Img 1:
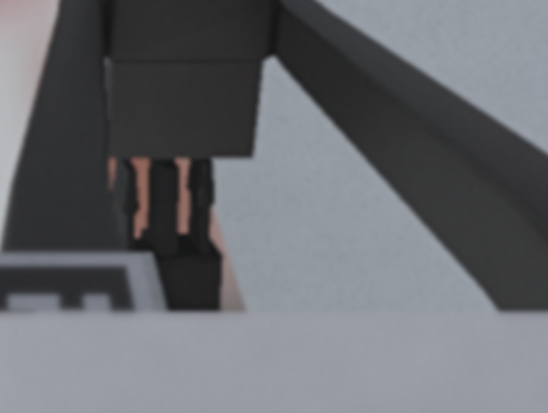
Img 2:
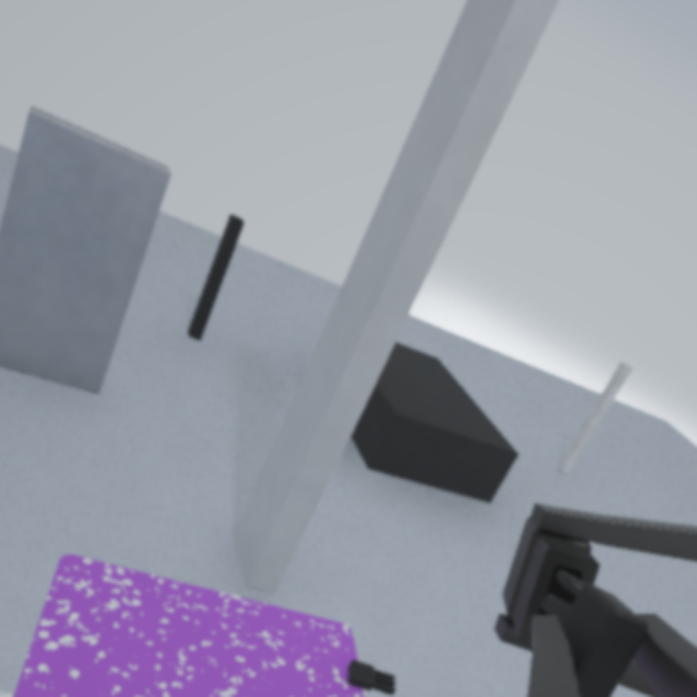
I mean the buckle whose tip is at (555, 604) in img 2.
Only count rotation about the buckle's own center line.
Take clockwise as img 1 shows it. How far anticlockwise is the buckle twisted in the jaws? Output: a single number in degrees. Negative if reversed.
29
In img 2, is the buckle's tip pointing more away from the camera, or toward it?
Away
